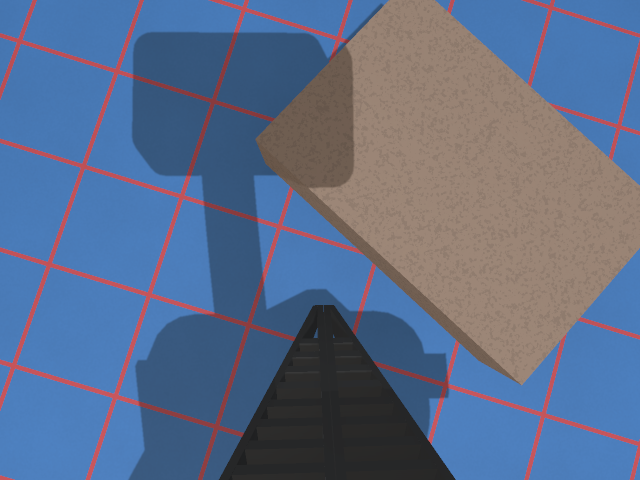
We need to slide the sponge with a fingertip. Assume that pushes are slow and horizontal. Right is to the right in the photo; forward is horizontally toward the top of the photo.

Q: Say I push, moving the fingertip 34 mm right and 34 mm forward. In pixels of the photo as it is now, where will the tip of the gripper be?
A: (436, 198)

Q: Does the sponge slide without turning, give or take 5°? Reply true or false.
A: true

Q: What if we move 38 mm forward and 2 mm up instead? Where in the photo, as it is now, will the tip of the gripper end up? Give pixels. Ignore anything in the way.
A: (323, 182)
